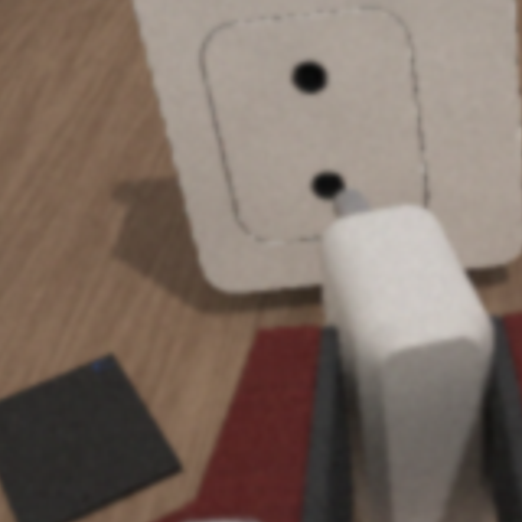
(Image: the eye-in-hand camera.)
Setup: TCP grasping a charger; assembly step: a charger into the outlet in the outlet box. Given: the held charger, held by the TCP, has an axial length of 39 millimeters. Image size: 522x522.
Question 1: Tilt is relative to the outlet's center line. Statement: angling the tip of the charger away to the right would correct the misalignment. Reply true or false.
true

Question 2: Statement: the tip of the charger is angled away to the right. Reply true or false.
false

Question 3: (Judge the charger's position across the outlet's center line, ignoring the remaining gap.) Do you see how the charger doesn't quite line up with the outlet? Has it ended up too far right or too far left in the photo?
It's ended up too far right.

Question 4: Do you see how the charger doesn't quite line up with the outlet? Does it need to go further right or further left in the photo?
It needs to go further left.

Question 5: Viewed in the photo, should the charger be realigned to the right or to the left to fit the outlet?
Left

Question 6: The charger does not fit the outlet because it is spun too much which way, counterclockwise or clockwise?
clockwise

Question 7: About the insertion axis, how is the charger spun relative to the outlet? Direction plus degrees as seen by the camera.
CW 3°
